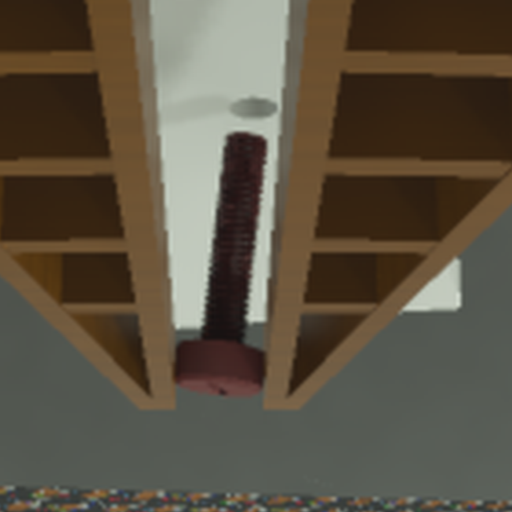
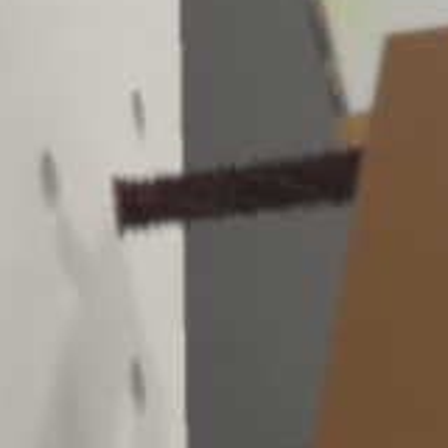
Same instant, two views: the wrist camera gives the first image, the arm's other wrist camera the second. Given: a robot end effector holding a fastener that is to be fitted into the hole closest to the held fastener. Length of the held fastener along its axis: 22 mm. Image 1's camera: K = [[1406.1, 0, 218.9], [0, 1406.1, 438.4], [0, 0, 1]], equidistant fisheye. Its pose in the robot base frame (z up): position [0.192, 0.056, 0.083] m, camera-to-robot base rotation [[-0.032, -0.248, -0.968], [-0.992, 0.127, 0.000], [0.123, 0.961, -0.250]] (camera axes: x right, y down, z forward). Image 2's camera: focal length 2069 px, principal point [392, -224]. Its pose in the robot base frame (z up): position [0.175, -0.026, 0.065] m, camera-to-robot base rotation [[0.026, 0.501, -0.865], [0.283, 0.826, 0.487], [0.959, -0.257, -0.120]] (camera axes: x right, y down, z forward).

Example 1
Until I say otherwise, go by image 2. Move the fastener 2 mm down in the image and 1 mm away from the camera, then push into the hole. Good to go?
No. That move goes the wrong way. Swing the fastener's back end 8° towards the camera, pivoting on its tip. Move the fastener 2 mm up in the image and 1 mm away from the camera. Then push it straight in.
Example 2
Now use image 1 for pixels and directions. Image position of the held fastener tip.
[246, 138]
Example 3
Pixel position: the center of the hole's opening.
[253, 108]
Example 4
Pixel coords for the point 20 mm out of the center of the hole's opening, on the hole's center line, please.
[255, 321]
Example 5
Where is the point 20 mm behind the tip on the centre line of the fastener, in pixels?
[220, 363]
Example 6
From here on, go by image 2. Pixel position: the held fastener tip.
[115, 206]
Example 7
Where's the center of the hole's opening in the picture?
[50, 187]
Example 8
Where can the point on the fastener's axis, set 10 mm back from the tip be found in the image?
[283, 184]
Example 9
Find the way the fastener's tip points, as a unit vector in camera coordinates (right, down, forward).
[-0.99, 0.11, -0.10]
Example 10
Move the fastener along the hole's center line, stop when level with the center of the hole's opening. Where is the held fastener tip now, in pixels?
[50, 217]
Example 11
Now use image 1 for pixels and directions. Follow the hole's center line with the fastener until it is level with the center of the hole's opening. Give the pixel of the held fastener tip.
[246, 98]
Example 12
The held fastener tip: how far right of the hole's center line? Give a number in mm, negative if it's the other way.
-1
